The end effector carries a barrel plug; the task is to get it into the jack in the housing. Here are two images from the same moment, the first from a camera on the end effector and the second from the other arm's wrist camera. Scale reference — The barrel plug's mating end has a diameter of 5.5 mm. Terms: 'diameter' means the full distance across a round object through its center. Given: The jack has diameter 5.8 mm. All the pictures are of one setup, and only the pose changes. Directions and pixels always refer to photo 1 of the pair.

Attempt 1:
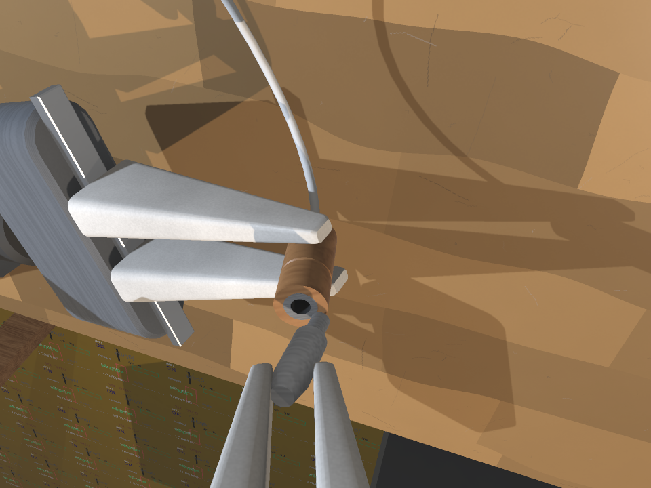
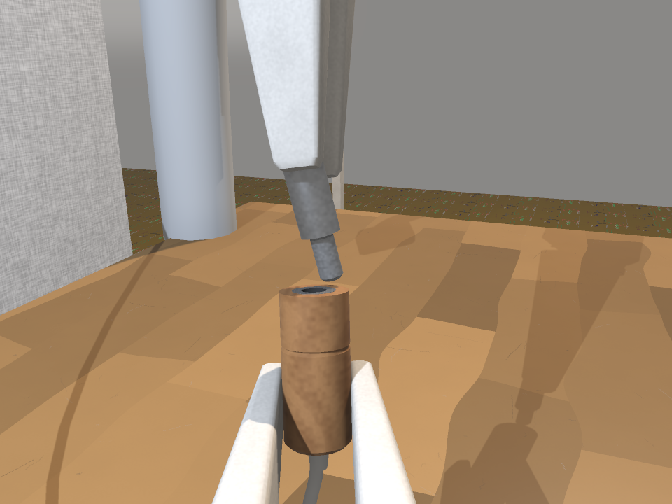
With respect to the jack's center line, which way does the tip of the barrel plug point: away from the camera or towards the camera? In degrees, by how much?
Away, 9.4°

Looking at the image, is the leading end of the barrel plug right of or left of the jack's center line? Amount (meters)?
Right, 0.0063 m

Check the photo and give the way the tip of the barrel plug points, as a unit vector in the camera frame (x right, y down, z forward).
[0.25, -0.40, 0.88]

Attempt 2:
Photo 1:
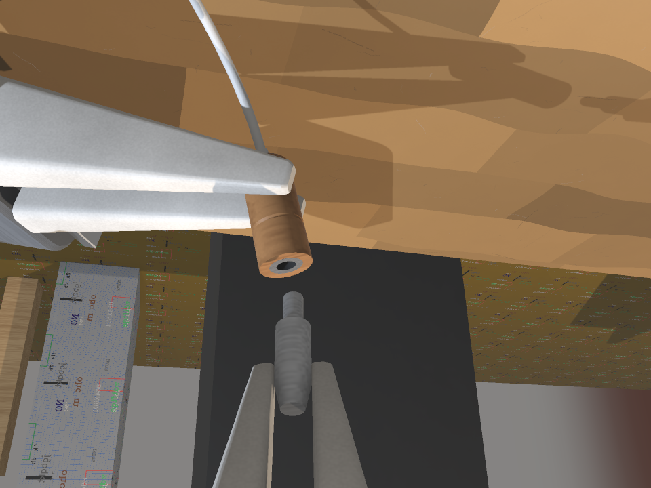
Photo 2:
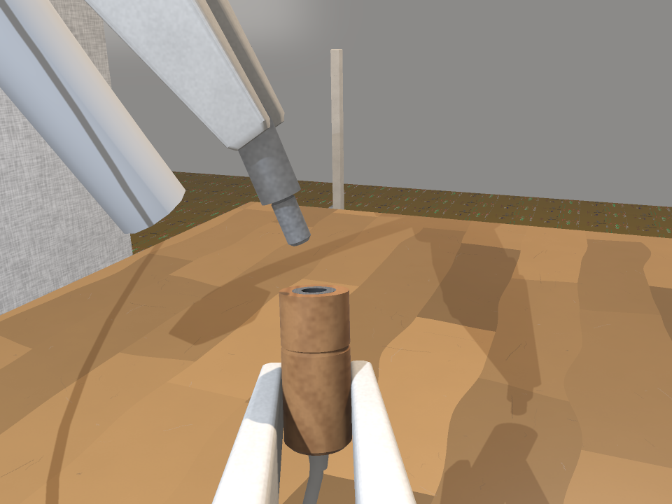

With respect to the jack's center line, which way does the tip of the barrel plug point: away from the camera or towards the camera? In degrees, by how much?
Away, 20.0°

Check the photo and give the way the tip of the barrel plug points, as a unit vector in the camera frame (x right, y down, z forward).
[-0.04, -0.69, 0.73]

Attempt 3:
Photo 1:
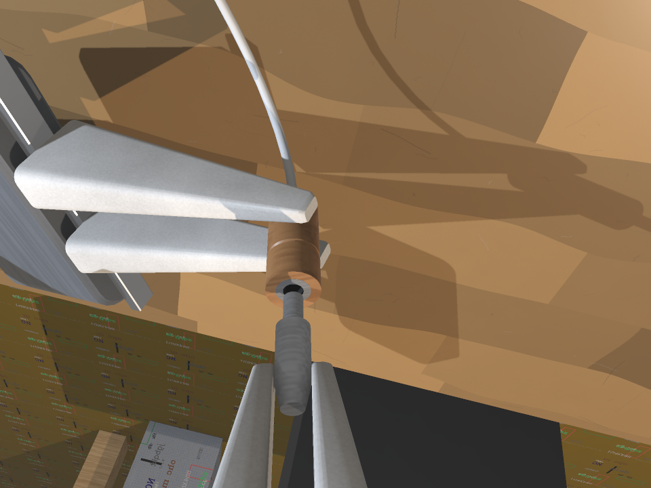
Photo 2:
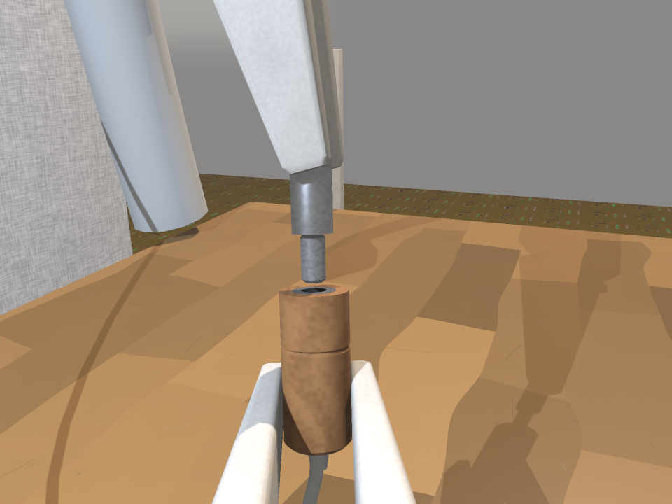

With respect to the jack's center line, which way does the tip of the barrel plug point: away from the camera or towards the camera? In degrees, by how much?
0.0°

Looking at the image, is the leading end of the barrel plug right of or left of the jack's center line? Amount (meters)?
0.0000 m

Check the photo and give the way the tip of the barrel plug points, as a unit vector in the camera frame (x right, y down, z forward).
[-0.04, -0.69, 0.73]

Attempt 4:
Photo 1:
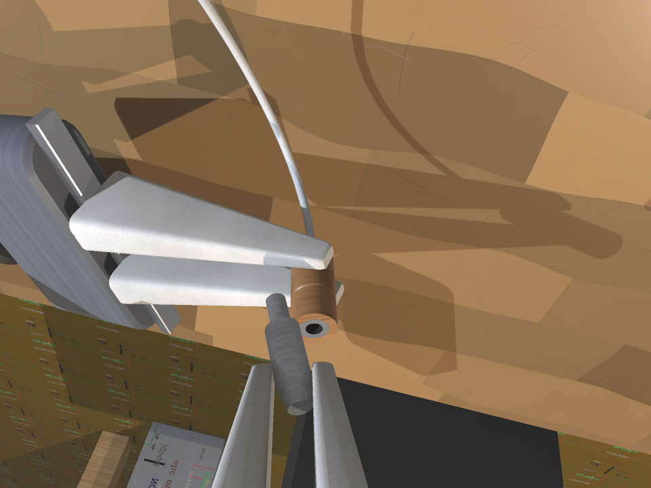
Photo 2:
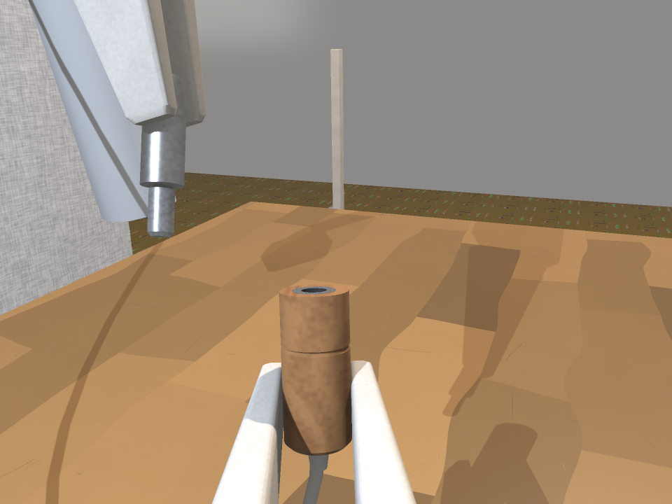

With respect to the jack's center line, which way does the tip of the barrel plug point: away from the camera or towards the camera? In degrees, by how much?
Away, 0.6°

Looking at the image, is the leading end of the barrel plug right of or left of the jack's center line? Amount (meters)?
Left, 0.0117 m

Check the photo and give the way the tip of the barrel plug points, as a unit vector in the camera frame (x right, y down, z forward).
[-0.23, -0.67, 0.71]

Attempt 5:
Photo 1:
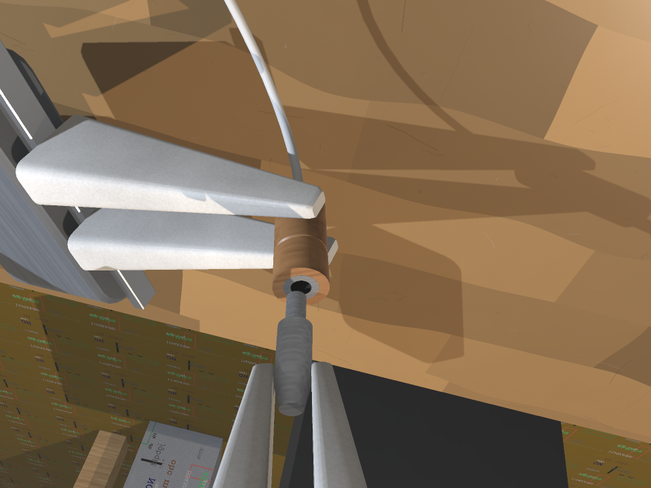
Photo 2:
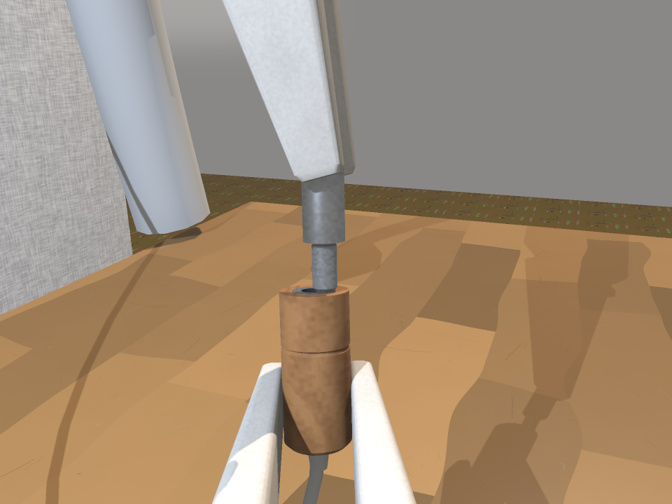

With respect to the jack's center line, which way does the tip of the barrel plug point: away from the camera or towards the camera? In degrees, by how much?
Towards, 0.7°

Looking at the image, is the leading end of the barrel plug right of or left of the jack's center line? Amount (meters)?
Left, 0.0012 m

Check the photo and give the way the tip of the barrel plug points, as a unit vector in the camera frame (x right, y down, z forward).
[0.00, -0.70, 0.72]

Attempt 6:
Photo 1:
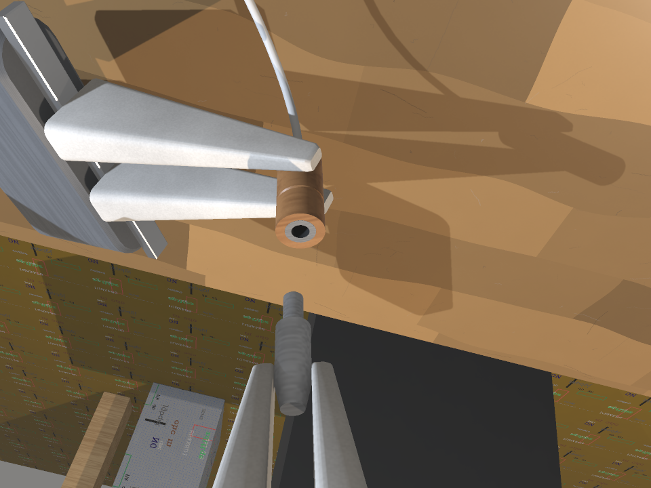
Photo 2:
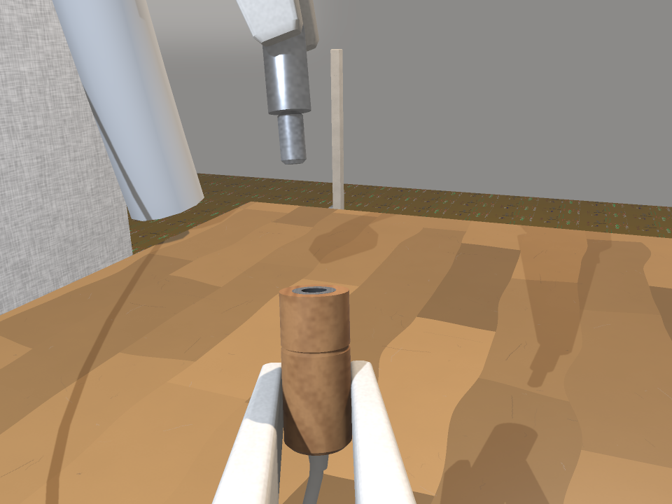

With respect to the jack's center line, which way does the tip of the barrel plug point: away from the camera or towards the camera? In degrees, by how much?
Away, 3.2°

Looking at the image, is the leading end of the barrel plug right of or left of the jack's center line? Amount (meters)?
Left, 0.0021 m

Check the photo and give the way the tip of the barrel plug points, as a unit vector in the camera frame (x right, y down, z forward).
[-0.04, -0.69, 0.73]
